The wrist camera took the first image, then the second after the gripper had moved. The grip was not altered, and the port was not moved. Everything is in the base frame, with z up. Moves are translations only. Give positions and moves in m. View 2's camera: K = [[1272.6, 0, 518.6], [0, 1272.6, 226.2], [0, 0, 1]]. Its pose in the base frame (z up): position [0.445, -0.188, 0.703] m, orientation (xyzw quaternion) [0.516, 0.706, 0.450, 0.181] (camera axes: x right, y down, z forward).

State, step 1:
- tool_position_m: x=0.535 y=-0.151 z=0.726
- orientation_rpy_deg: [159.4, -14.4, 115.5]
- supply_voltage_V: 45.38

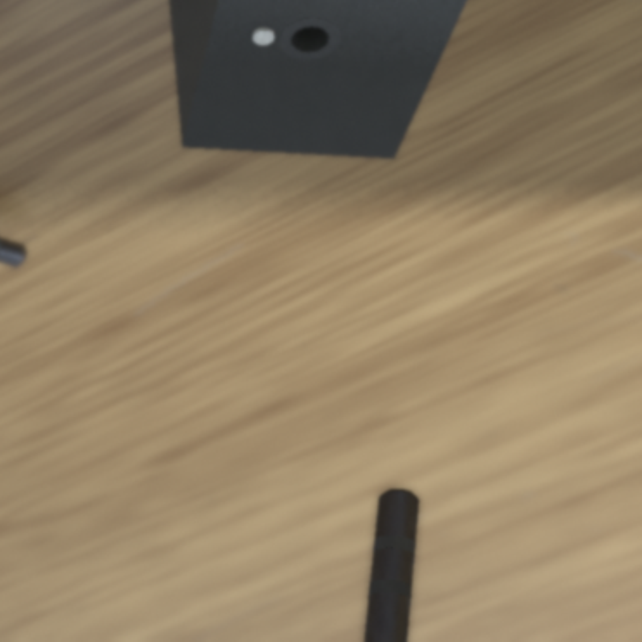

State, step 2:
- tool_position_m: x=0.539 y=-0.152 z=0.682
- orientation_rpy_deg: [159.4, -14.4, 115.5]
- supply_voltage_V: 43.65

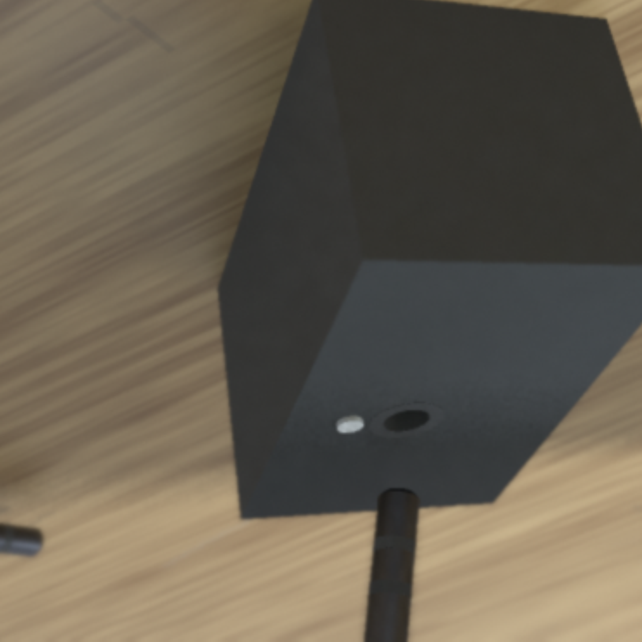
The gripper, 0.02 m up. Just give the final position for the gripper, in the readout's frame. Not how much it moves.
x=0.539 y=-0.152 z=0.702
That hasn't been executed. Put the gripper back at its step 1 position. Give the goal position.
x=0.535 y=-0.151 z=0.726
